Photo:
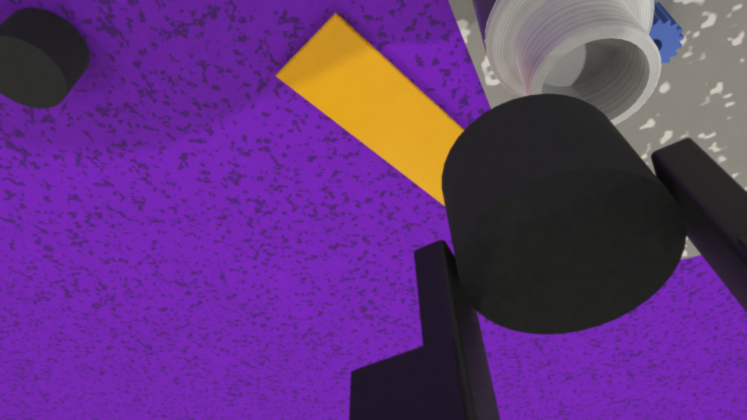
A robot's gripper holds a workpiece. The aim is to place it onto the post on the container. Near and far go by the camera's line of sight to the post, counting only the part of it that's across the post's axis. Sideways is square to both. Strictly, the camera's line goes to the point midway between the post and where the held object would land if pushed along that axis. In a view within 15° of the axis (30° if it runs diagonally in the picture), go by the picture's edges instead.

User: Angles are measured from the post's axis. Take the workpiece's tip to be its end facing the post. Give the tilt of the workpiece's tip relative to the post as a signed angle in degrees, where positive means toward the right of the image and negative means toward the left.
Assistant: -5.9°
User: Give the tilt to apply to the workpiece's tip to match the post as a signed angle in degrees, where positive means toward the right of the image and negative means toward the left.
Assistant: +5.9°
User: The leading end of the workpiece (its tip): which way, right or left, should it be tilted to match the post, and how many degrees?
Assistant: Right, 5.9°
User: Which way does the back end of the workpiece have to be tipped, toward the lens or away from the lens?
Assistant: Away from the lens
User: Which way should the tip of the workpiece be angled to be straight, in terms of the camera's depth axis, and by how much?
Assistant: Toward the camera, 8.0°
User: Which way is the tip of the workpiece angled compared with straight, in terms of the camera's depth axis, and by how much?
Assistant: Away from the camera, 8.0°
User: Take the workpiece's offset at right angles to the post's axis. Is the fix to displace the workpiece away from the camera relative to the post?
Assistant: Yes
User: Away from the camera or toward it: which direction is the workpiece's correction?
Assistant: Away from the camera.
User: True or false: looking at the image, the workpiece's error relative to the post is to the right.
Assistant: False
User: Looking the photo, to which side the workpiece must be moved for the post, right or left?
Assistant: Right
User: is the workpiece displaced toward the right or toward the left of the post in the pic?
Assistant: toward the left
